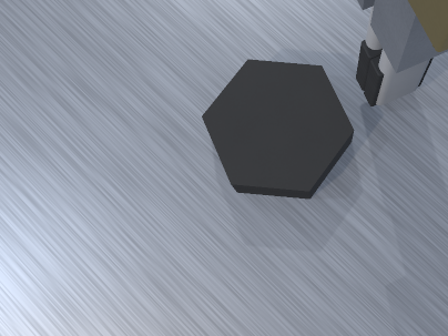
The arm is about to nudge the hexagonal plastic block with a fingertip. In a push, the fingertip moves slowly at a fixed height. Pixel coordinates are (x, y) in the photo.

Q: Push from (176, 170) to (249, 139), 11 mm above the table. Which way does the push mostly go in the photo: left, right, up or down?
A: right

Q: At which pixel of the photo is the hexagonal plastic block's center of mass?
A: (279, 129)

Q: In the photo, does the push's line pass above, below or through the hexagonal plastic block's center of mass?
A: Through it

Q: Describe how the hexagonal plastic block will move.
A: It slides along with almost no turn.
